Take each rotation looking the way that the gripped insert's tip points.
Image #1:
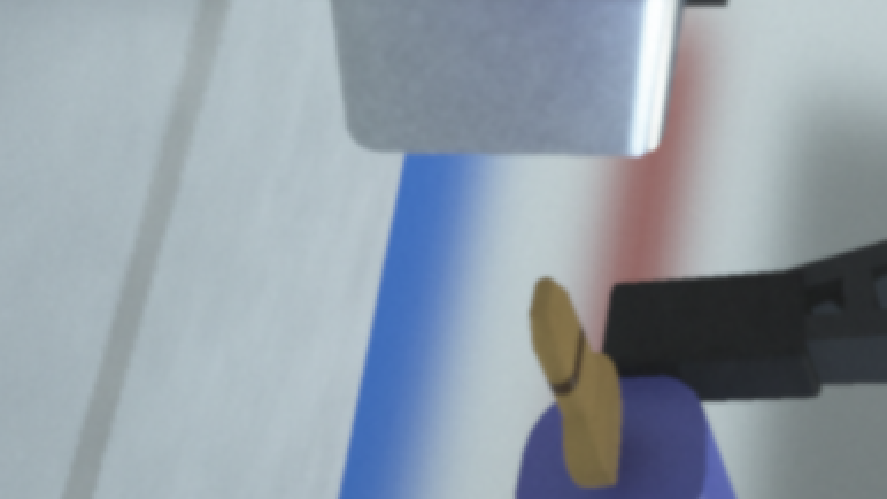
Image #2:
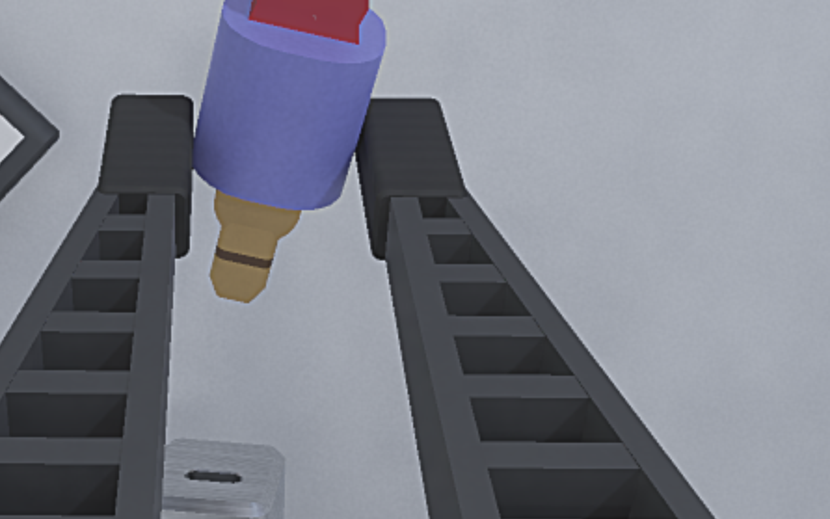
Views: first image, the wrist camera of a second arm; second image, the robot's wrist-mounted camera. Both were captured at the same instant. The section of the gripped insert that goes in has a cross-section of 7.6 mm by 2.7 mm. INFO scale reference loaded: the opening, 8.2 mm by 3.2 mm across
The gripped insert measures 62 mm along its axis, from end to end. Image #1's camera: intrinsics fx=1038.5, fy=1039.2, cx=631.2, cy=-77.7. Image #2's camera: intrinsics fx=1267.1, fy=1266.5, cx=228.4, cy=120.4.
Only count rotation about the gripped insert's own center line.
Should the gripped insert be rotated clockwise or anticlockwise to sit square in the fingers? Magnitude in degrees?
Anticlockwise, 5.8 deg

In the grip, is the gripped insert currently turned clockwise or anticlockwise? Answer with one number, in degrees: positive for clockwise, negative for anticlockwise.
5.8
